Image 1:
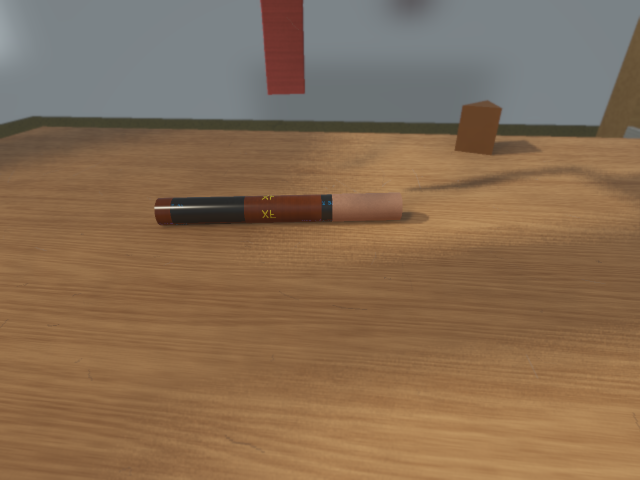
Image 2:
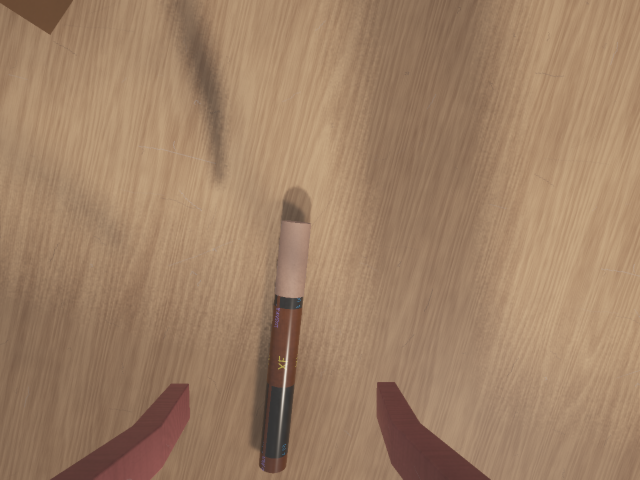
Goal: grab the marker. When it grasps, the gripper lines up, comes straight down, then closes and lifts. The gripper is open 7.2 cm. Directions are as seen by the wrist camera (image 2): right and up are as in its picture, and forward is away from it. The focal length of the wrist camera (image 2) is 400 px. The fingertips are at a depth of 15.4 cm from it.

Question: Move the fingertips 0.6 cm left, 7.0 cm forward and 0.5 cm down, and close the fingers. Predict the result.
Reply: It's held firmly, and lifts cleanly.
